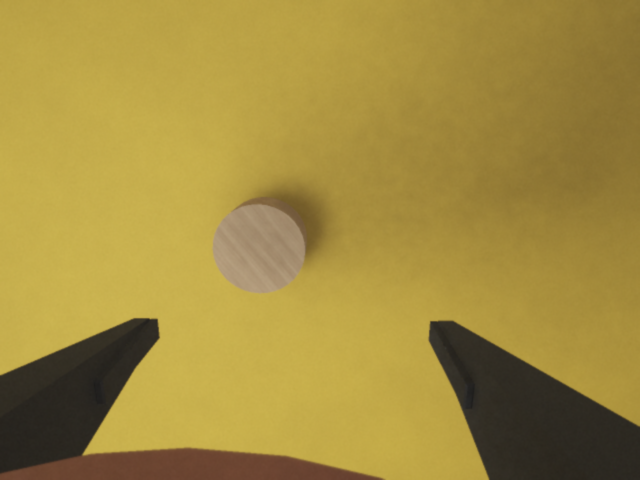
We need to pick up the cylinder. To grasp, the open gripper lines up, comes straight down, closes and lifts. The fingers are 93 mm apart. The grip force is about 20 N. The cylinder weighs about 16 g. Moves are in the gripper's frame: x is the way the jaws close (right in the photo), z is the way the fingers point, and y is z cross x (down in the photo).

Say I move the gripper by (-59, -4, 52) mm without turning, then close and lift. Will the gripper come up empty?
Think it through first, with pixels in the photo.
Open fingertips: (78, 266) and (275, 267)
Their height above the table: 13 mm
Way in: a finger hits the cylinder at (277, 266).
Answer: Yes.
